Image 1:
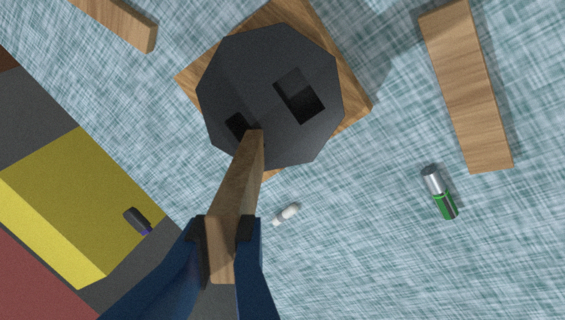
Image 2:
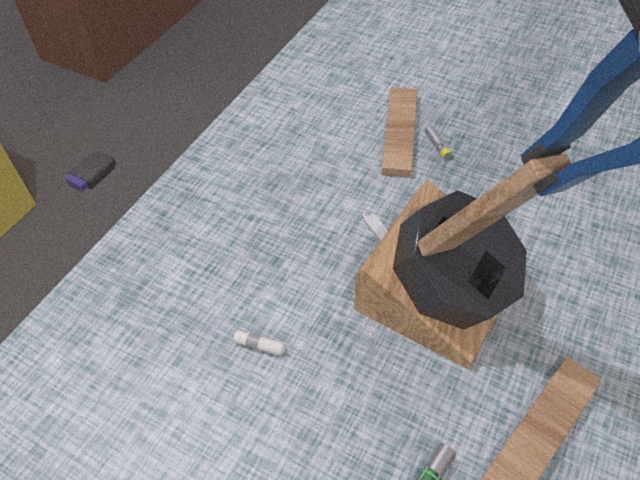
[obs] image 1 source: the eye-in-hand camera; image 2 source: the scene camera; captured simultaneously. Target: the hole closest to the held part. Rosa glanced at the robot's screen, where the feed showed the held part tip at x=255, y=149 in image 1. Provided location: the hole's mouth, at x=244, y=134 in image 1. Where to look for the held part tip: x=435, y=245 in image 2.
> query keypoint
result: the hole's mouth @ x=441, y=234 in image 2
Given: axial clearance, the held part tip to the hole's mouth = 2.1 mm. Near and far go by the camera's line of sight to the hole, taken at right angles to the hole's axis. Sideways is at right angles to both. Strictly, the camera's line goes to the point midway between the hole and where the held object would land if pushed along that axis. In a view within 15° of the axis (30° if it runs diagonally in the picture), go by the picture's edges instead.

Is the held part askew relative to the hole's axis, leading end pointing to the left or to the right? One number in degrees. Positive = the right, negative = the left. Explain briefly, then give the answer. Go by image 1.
Leading end at x=255, y=149
50 mm back along its center line: x=247, y=174
If it were straight, that would be at x=247, y=175
The difference has a component of 0.6 px to the left
At about 1.7 px/mm, that's 0.6 / 1.7 = 0.4 mm
Its tail end leans asin(0.4 / 50) = 0° that way
So: 0

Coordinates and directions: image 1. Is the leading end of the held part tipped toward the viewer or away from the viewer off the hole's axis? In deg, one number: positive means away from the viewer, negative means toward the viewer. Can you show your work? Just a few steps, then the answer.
Leading end at x=255, y=149
50 mm back along its center line: x=247, y=174
If it were straight, that would be at x=247, y=175
The difference has a component of 0.0 px away from the viewer
At about 1.56 px/mm, that's 0.0 / 1.56 = 0.0 mm
Its tail end leans asin(0.0 / 50) = 0° that way
So: 0

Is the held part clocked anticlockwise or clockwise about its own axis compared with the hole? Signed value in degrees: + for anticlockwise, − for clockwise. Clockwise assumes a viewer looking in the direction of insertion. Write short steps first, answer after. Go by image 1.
Across its leading end, its midline runs from x=247, y=149 to x=262, y=149
Matched to the hole, that would run from x=249, y=153 to x=261, y=145
So it's rolled about 34° clockwise
So: -34

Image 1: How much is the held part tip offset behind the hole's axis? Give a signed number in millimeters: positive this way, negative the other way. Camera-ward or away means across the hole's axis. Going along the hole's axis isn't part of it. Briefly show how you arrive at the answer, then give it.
Image 1: leading end at x=255, y=149, hole at x=244, y=134
Image 2: leading end at x=435, y=245, hole at x=441, y=234
Let g be the gap along the axis, d the offset away from image 1's camera, and s the offset to the right in image 1
s ≈ 10.9 mm
In image 1 it looks 7.0 mm out along the axis: 0.29 g + 0.96 d - 0.07 s = 7.0
In image 2 it looks -8.4 mm out along the axis: 0.64 g - 0.6 d - 0.48 s = -8.4
Solving: g = 2.1 mm, d = 7.5 mm
So: 7.5
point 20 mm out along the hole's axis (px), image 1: x=241, y=142
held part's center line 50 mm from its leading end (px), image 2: x=473, y=219
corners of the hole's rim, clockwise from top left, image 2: x=444, y=215, x=457, y=227, x=439, y=254, x=425, y=242
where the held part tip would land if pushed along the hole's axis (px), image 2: x=433, y=246
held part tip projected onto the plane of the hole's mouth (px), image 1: x=255, y=148
